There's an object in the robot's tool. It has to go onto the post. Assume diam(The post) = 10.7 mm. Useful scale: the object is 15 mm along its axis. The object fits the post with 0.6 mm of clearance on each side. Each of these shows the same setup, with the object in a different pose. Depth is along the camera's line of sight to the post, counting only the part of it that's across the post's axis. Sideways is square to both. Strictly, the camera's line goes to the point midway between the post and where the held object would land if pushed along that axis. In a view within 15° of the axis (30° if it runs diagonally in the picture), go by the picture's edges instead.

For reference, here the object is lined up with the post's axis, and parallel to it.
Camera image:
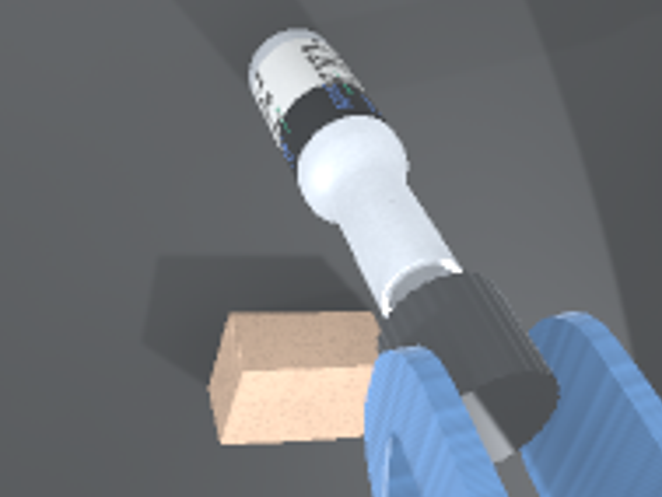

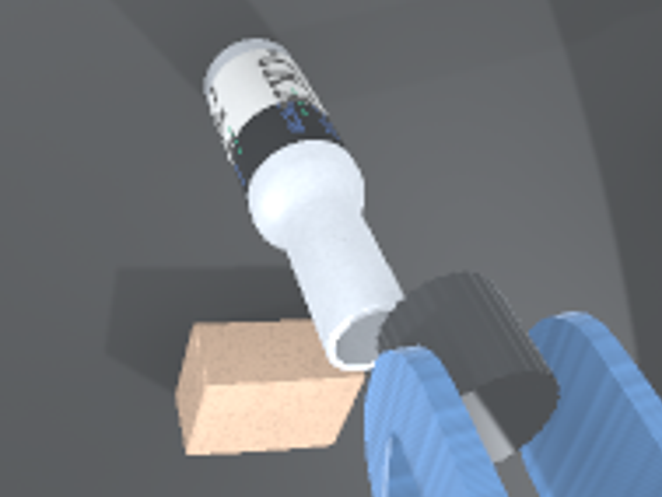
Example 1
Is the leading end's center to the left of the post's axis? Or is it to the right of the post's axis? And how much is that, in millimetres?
7.6 mm right
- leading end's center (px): [440, 325]
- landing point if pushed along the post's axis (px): [438, 322]

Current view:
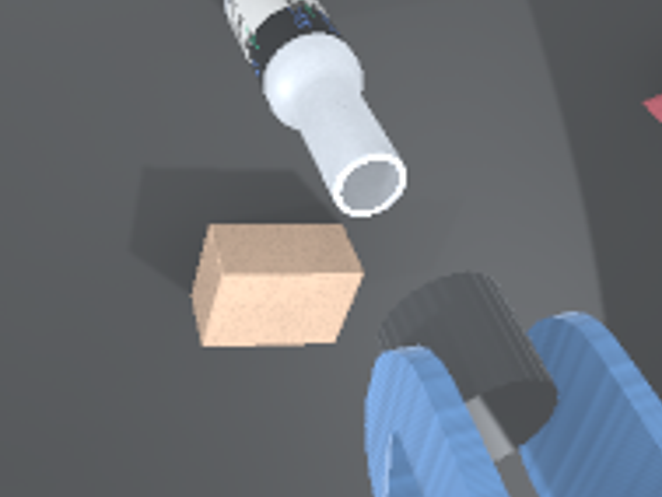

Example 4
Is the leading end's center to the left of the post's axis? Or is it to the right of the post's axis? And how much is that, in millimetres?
0.1 mm right
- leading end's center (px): [440, 322]
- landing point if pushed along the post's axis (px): [371, 186]

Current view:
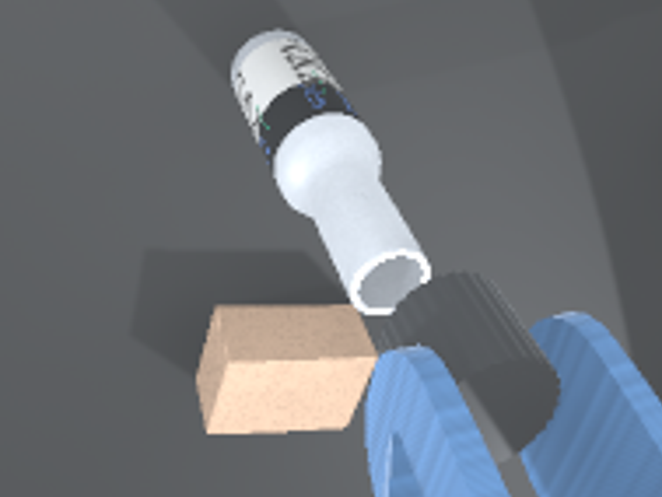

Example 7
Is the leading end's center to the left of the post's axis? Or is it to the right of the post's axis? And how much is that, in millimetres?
2.9 mm right

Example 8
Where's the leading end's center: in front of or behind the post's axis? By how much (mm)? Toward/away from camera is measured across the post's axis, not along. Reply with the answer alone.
0.0 mm
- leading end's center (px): [442, 329]
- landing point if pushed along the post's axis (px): [411, 271]

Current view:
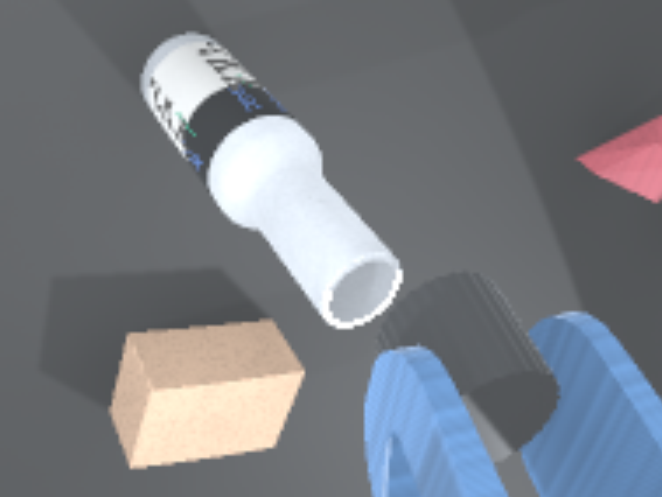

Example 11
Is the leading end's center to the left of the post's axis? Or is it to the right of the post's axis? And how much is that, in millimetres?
4.4 mm right

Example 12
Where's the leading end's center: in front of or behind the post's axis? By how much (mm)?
6.2 mm behind
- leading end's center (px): [440, 325]
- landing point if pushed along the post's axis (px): [411, 291]

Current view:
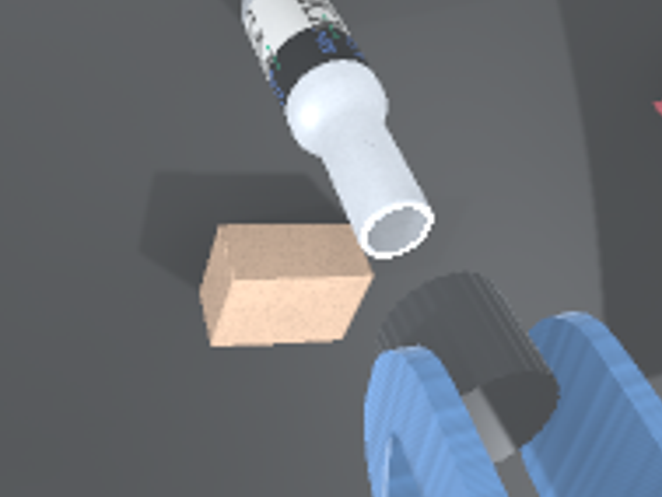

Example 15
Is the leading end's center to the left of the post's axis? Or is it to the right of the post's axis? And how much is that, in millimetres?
0.0 mm

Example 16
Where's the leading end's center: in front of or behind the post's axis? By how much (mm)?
5.4 mm in front
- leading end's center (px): [440, 325]
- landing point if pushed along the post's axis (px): [385, 207]

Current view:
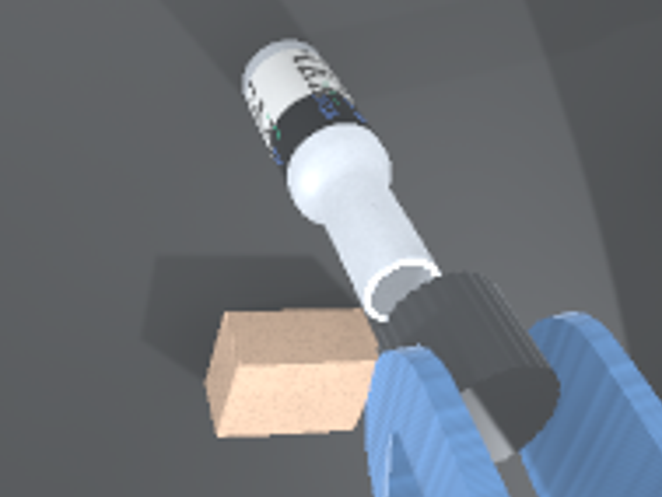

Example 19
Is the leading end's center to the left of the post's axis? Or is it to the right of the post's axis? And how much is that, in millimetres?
2.0 mm right

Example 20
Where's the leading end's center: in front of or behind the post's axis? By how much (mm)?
4.0 mm in front
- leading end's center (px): [440, 326]
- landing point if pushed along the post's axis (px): [406, 264]

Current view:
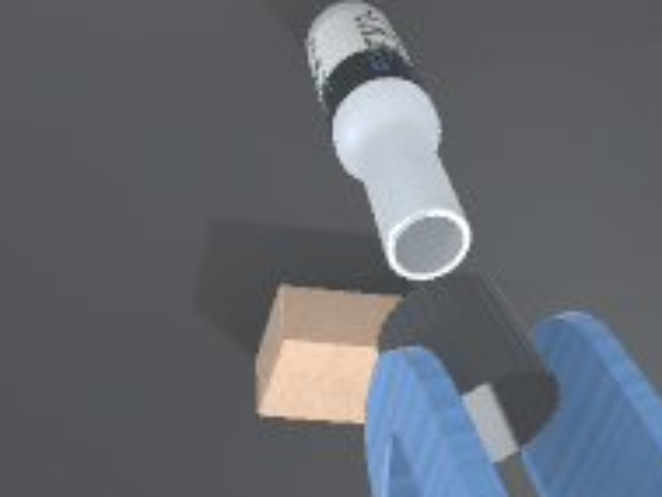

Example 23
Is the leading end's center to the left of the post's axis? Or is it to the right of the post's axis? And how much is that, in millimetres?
1.7 mm left

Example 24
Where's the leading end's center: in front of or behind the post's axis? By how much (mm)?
3.9 mm behind
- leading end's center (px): [440, 325]
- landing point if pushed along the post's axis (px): [424, 273]
